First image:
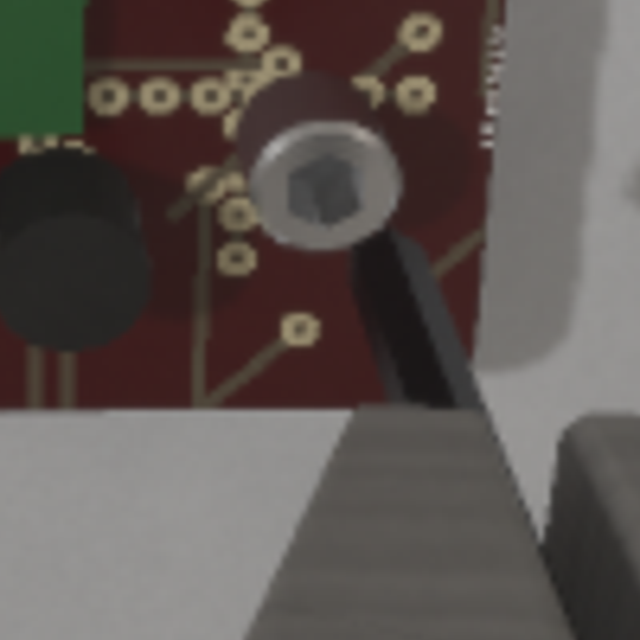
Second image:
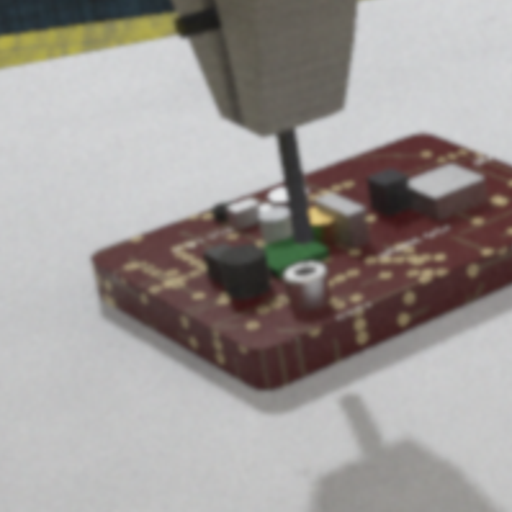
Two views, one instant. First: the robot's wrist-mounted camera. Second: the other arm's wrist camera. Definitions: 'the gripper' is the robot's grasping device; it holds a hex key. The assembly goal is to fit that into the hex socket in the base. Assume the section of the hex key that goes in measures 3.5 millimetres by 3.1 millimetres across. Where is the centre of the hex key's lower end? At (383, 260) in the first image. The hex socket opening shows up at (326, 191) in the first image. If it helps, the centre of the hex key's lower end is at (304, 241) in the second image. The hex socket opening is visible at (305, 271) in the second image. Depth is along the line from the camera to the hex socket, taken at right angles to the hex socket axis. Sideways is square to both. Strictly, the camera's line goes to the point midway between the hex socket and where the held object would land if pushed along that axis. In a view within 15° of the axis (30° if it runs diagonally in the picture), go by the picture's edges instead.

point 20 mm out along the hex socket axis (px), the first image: (419, 460)
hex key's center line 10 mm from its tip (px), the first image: (433, 395)
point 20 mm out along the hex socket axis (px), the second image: (285, 155)
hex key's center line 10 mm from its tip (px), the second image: (294, 182)
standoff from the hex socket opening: 5.7 mm
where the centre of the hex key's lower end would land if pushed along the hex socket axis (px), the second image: (310, 274)
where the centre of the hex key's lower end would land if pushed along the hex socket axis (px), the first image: (358, 192)

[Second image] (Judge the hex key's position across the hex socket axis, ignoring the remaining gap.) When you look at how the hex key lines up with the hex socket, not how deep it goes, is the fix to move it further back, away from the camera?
Yes

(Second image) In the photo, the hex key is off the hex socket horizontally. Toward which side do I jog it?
The left side

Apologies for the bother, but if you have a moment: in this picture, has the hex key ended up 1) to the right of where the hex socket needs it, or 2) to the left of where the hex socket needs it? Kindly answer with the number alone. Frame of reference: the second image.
1

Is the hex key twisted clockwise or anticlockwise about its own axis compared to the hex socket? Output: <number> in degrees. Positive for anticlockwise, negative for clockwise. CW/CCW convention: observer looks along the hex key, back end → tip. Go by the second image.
-3
